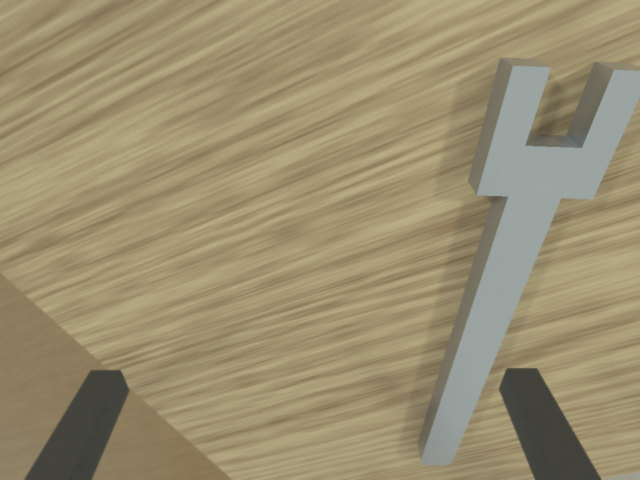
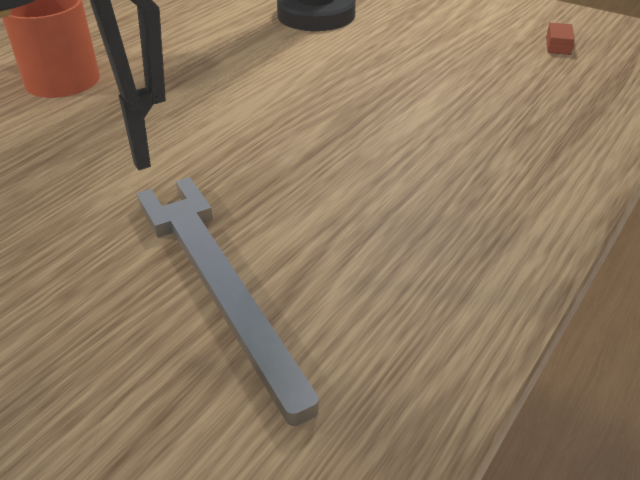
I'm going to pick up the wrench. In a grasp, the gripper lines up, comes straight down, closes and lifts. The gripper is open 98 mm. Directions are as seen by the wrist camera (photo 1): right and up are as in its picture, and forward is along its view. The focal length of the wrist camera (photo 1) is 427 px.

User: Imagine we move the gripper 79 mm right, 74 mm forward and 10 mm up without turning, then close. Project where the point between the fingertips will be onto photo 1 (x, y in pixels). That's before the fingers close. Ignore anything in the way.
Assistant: (497, 300)

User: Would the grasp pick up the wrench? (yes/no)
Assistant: yes

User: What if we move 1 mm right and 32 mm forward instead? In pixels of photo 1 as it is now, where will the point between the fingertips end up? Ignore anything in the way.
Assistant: (319, 348)

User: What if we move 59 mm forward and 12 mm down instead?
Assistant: (315, 362)

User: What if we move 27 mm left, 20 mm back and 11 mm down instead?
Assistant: (187, 461)
